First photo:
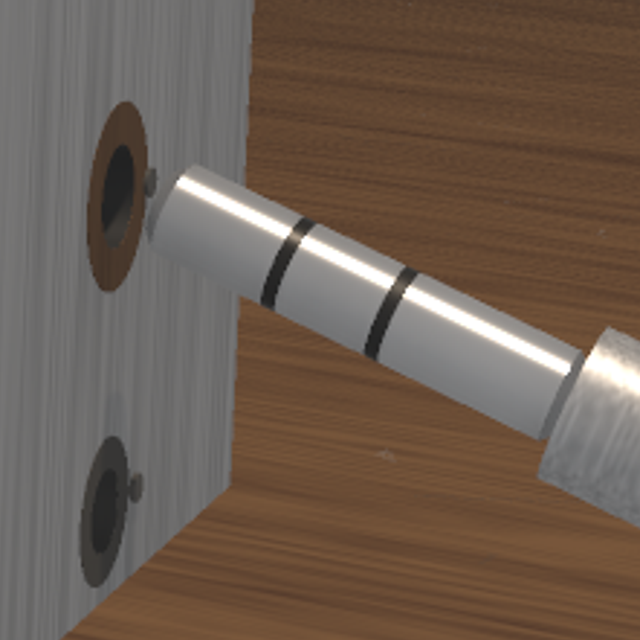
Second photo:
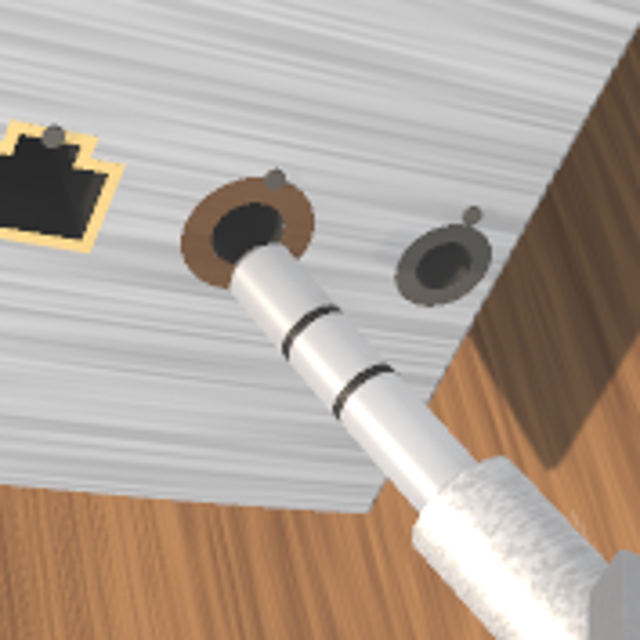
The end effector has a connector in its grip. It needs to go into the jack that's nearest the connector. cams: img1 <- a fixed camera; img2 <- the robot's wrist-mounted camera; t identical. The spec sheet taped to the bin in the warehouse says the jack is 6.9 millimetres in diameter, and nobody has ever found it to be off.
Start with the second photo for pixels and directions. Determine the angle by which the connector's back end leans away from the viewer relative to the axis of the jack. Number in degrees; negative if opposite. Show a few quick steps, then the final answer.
If it were straight, the connector would be seen about 42° from end-on
It's seen about 58° from end-on
Its back end leans 58 - 42 = 16° away from the viewer, so its tip points toward the viewer
Answer: +16
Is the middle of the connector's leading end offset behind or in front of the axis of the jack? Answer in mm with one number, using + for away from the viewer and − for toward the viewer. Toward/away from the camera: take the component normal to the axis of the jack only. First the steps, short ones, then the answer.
The second photo: tip at x=253, y=264, jack at x=248, y=233
The first photo: tip at x=162, y=202, jack at x=117, y=196
Let g be the gap along the axis, d the offset away from the second photo's camera, and s the offset to the right in the second photo
s ≈ -0.6 mm
In the second photo it looks 2.7 mm out along the axis: 0.66 g + 0.75 d = 2.7
In the first photo it looks 2.9 mm out along the axis: 0.95 g - 0.19 d + 0.23 s = 2.9
Solving: g = 3.3 mm, d = 0.7 mm
Answer: +0.7
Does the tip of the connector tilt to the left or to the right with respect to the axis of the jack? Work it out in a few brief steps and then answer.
Tip at x=253, y=264
30 mm back along its center line: x=463, y=503
If it were straight, that would be at x=363, y=505
The difference has a component of 92.4 px to the right
At about 12.57 px/mm, that's 92.4 / 12.57 = 7.4 mm
Its back end leans asin(7.4 / 30) = 14° that way, so its tip points to the left
Answer: Left
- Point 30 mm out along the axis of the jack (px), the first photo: x=565, y=235
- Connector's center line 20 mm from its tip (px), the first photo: x=434, y=334
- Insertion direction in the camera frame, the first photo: [-0.99, -0.07, 0.15]
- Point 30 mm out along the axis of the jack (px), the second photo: x=354, y=467
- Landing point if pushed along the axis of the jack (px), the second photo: x=243, y=241
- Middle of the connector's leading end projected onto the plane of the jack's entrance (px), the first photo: x=113, y=197
